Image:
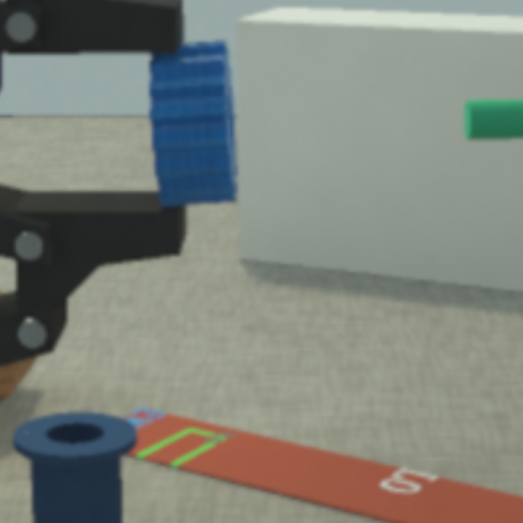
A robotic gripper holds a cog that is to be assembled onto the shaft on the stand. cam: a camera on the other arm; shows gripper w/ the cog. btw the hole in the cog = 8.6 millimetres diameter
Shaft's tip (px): (467,120)
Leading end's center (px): (231,121)
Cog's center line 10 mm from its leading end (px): (170,125)
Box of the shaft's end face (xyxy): [463, 100, 470, 140]
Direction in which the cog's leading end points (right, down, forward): [0.99, -0.06, -0.13]
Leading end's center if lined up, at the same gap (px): (230,125)
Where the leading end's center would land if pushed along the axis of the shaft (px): (467,116)
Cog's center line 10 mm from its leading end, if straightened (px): (170,123)

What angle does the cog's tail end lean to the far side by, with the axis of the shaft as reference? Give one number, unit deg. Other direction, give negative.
6

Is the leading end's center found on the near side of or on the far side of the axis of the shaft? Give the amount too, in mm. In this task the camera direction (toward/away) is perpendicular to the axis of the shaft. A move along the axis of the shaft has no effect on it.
Unclear from this view: somewhere between 2 mm to the near side and 8 mm to the far side. I'd look again from closer, or from another side.

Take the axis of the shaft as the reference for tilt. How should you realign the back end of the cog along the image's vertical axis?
Tilt it up

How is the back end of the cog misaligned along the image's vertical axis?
Tilted down
